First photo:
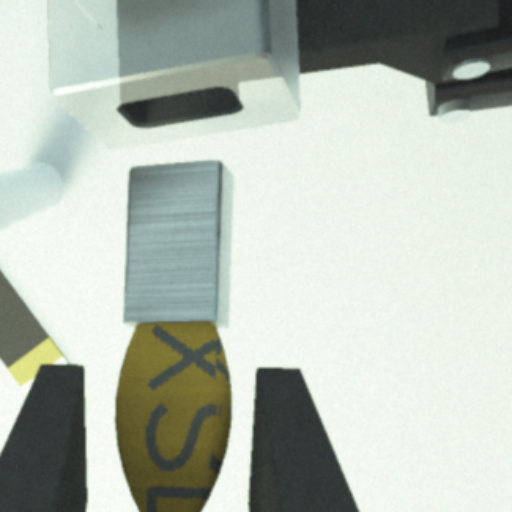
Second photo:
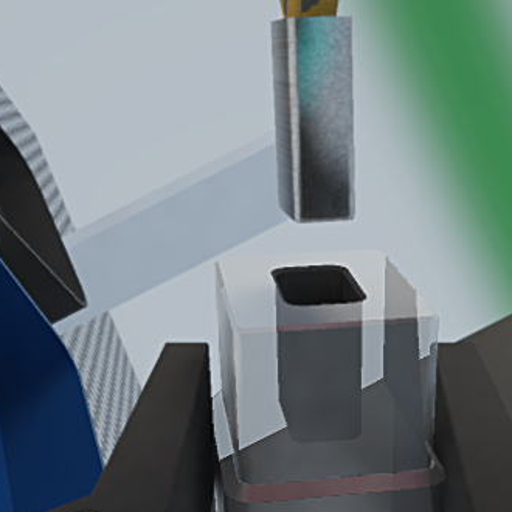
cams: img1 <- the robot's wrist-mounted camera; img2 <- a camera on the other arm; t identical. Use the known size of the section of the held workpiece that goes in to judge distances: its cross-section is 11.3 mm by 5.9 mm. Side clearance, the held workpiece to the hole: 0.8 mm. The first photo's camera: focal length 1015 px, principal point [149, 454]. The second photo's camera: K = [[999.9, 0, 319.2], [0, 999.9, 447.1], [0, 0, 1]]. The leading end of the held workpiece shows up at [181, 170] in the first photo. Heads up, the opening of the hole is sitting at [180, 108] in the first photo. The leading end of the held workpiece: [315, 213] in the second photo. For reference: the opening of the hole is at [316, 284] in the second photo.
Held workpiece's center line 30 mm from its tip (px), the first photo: [172, 432]
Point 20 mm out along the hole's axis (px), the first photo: [187, 280]
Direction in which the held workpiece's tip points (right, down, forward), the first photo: [0.04, -1.00, 0.02]
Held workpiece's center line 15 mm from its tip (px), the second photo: [310, 51]
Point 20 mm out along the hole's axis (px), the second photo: [314, 76]
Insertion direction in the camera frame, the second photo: [0.01, 0.90, 0.44]
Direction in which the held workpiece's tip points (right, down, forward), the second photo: [0.03, 0.93, 0.37]
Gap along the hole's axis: 7.1 mm
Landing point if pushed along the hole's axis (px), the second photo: [316, 283]
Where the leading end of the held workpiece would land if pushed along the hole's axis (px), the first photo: [178, 109]
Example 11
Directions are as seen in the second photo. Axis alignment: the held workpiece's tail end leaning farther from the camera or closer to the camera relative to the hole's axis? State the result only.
Farther
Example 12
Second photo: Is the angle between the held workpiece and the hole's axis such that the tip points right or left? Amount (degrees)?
Right, 1 degree
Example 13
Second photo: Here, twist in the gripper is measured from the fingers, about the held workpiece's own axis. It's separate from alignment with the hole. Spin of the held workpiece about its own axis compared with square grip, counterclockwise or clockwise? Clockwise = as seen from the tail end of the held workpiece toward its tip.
Counterclockwise
